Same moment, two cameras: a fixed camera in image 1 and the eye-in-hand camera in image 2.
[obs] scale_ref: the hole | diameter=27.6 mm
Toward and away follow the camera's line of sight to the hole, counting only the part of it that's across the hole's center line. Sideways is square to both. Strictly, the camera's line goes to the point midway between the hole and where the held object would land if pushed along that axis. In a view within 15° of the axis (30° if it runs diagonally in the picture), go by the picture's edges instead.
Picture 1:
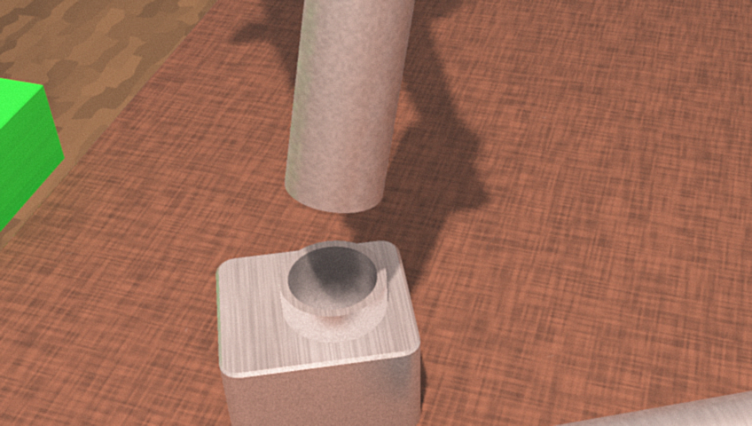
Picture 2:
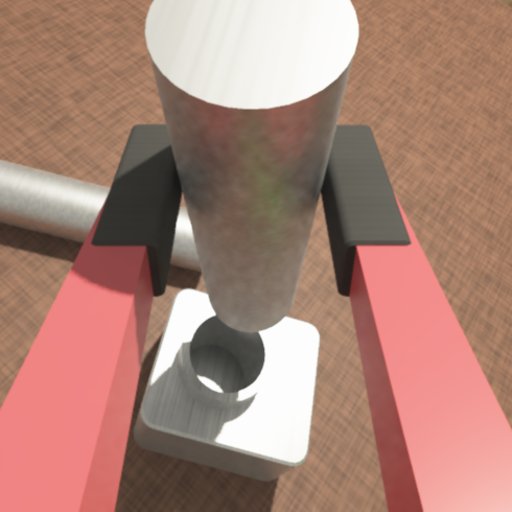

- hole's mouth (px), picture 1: (332, 277)
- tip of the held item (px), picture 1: (333, 187)
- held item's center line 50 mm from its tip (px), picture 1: (357, 14)
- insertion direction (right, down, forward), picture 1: [0.03, 0.75, 0.66]
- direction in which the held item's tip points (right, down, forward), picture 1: [-0.14, 0.86, 0.49]
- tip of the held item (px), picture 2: (251, 286)
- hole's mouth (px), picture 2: (228, 351)
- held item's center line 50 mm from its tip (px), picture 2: (251, 220)
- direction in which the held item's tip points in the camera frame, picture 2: [-0.01, 0.54, 0.84]
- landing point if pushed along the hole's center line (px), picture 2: (226, 332)
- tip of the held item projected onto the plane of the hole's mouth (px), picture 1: (341, 290)

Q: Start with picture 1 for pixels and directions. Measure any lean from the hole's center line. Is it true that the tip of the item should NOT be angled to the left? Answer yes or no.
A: yes

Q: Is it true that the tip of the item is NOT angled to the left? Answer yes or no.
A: no

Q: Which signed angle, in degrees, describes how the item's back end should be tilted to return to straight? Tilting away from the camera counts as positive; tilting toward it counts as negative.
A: -10.7°

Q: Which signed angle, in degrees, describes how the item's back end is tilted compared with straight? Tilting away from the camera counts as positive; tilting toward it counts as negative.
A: +10.7°

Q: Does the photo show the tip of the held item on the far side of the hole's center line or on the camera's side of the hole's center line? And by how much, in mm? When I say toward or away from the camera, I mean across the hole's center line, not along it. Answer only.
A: camera's side, 6 mm

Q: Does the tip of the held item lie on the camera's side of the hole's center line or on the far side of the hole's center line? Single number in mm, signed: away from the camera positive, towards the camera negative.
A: -6
